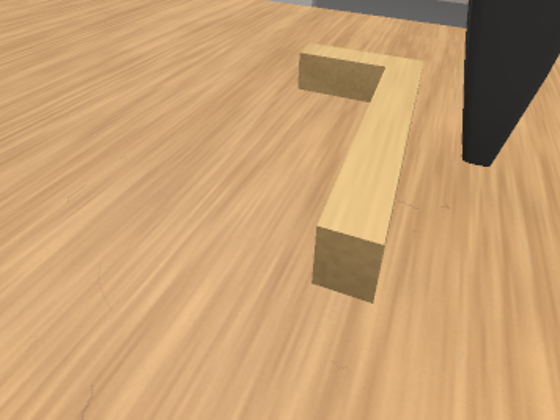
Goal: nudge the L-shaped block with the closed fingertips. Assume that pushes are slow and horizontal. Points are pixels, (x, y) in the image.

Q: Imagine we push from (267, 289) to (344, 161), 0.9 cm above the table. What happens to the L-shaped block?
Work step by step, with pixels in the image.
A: In the image, it goes mostly up.
The center of mass is at (371, 117).
The push's line passes through the center of mass.
Pushing up, through the center of mass, slides it with almost no turn.
Answer: It slides along with almost no turn.
